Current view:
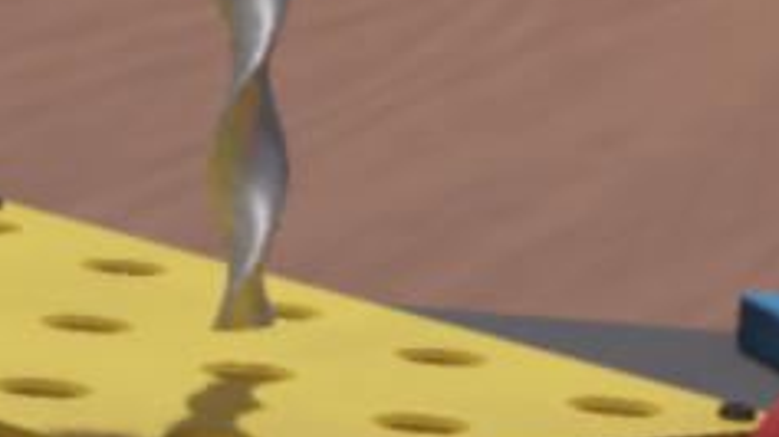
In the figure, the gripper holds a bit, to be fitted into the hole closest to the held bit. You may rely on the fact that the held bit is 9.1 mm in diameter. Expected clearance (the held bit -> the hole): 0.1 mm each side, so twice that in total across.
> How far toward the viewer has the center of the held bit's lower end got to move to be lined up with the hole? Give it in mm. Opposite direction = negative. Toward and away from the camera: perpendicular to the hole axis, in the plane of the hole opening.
-2.8
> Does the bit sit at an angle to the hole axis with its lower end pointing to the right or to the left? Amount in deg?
right, 3°
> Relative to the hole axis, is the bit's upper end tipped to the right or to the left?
left
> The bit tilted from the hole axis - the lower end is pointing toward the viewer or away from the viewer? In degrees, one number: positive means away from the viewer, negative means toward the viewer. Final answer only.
1
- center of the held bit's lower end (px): (243, 326)
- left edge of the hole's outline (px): (206, 368)
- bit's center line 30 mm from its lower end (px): (250, 60)
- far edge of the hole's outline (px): (248, 364)
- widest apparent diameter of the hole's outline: 83 px
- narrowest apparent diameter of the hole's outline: 15 px
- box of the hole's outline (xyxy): [206, 363, 289, 380]
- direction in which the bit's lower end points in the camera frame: [-0.04, 0.97, 0.22]
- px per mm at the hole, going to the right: 8.9
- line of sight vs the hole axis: 79°
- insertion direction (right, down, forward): [-0.09, 0.97, 0.20]
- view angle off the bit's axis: 79°
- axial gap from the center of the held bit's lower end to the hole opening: 5.6 mm
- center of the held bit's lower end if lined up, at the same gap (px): (252, 323)
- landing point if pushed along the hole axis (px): (239, 376)
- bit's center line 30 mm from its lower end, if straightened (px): (264, 61)
